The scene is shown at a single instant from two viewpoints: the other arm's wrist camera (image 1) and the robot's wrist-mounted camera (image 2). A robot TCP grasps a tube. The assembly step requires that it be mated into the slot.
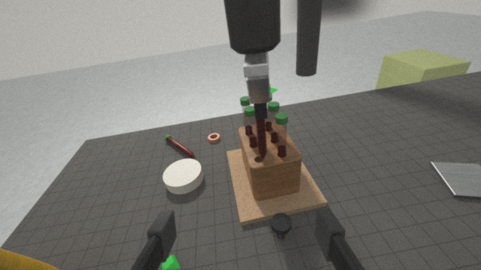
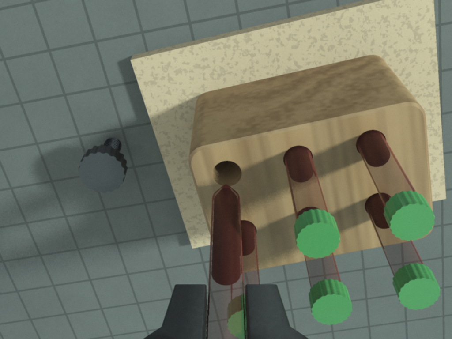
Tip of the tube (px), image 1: (263, 158)
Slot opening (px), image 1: (259, 159)
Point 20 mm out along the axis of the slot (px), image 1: (257, 144)
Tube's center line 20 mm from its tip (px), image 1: (262, 143)
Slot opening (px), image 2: (227, 173)
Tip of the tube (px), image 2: (226, 187)
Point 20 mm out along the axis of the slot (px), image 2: (227, 204)
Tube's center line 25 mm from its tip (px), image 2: (226, 228)
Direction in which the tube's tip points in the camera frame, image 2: [0.00, -0.48, 0.88]
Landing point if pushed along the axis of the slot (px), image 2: (226, 185)
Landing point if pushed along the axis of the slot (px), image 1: (263, 159)
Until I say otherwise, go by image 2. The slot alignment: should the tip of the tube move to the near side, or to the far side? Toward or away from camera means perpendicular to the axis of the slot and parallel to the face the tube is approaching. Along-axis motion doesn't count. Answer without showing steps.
Near side
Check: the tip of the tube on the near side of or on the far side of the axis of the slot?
Far side
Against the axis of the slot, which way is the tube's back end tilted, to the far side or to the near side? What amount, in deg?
0°
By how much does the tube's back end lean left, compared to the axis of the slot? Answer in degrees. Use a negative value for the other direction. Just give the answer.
0
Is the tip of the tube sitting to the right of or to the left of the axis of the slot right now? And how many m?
Left, 0.0004 m
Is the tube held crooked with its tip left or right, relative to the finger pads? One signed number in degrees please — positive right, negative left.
0
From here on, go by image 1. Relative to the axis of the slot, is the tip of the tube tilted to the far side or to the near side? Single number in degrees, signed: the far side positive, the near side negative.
0
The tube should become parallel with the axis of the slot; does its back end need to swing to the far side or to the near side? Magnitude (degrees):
0°
